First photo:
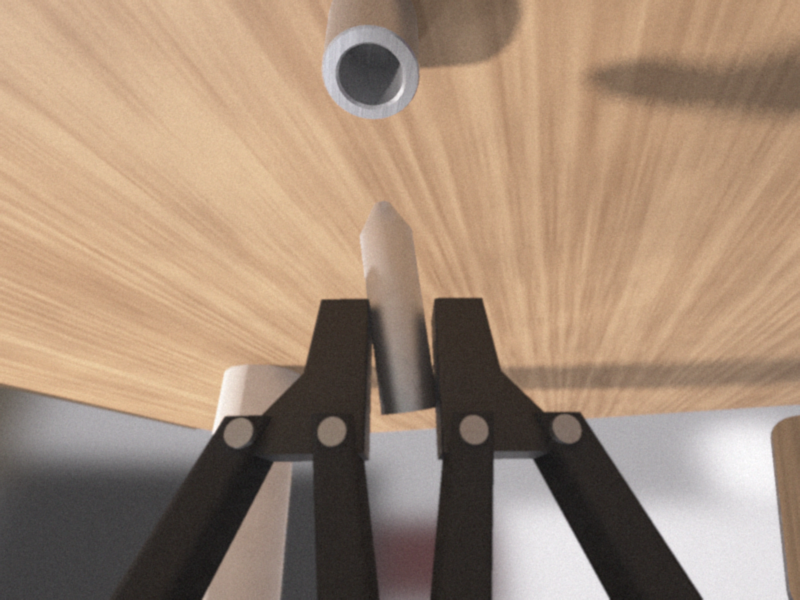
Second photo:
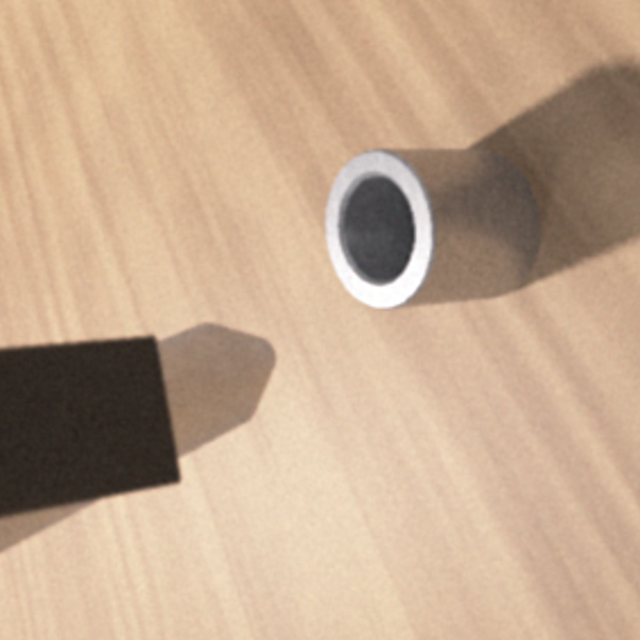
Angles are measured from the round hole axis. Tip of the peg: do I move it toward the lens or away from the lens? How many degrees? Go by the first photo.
Away from the lens, 13.7°
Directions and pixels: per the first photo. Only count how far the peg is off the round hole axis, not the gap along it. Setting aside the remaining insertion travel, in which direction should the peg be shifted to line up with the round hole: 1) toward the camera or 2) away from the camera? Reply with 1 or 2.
1
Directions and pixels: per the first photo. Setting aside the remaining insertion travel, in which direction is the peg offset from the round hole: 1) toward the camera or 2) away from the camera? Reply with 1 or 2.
2
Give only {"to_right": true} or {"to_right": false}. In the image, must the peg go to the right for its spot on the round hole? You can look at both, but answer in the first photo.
{"to_right": false}
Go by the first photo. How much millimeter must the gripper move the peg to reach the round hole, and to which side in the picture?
3.4 mm to the left
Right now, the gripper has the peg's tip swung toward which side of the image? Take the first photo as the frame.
Left
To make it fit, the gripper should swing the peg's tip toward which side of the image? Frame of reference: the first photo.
Right
